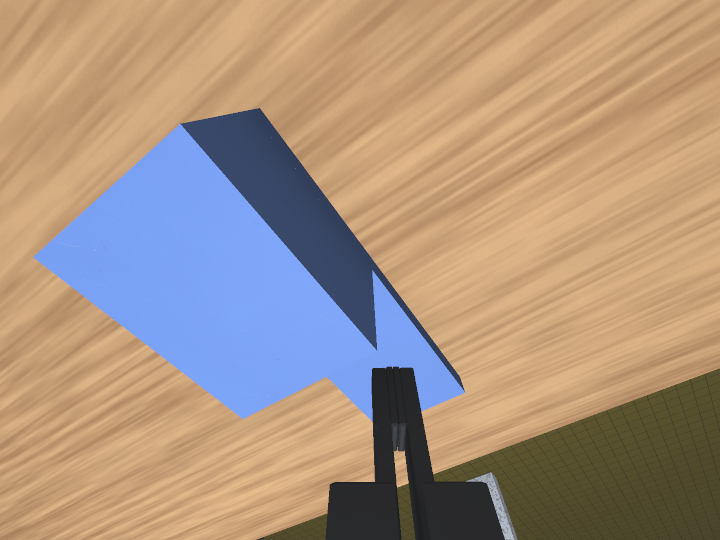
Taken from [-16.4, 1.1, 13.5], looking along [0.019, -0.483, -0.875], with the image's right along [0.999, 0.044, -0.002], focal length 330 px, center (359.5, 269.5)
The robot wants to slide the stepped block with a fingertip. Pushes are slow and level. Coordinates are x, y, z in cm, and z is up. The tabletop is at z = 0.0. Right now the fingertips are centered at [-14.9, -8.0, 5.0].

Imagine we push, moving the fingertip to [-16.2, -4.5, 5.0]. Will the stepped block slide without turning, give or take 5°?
No.

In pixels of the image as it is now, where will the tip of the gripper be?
[360, 294]

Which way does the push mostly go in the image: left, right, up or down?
up

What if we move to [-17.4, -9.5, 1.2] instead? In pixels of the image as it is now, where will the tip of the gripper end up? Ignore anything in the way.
[330, 338]

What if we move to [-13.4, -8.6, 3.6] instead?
[425, 363]

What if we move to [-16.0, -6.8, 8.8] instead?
[363, 464]

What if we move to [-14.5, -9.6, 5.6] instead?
[398, 423]

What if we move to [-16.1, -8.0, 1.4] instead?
[358, 316]
